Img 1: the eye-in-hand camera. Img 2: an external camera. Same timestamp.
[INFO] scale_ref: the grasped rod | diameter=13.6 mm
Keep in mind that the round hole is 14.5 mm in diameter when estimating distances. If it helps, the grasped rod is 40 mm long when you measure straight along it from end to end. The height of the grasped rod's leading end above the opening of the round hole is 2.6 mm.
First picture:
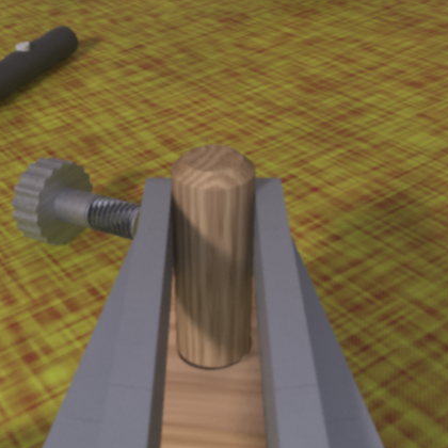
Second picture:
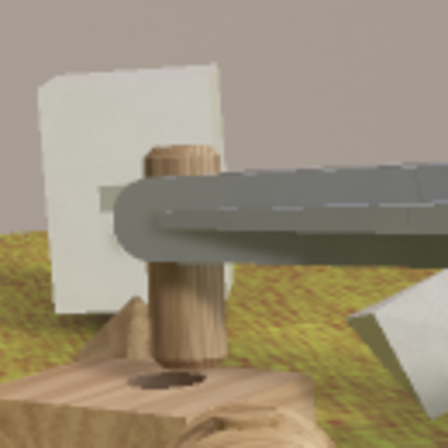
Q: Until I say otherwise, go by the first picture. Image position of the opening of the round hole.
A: [214, 344]
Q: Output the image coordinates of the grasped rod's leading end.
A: [213, 350]
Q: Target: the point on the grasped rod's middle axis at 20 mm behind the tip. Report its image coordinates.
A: [213, 260]
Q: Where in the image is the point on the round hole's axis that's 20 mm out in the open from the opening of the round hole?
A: [203, 257]
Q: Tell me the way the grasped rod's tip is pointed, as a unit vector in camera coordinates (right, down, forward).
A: [0.00, 0.86, 0.50]
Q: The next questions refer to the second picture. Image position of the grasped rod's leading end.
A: [189, 367]
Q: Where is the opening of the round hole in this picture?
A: [165, 380]
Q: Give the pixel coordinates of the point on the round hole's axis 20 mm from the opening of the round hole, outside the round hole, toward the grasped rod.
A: [157, 271]
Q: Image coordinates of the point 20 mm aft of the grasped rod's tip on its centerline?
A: [185, 255]
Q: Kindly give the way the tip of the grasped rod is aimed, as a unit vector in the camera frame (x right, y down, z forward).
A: [0.04, 1.00, 0.01]
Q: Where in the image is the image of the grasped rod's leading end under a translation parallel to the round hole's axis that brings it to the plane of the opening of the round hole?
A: [190, 381]
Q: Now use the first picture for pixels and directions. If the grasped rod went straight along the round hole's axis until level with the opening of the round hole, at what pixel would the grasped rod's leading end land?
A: [214, 361]
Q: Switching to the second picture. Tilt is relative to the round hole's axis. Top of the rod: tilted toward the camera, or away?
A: Away
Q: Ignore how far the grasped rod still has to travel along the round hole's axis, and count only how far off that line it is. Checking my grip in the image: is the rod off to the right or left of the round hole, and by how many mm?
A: Right, 4.4 mm
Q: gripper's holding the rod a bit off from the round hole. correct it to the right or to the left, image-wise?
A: to the left
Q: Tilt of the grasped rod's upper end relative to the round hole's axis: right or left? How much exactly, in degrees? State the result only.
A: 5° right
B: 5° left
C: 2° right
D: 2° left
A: C
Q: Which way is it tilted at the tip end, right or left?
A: left
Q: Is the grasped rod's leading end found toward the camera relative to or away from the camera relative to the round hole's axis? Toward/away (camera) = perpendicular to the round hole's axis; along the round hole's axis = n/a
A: toward
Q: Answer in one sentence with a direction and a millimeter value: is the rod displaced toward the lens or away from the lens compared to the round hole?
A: It is displaced 2.0 mm toward the lens.
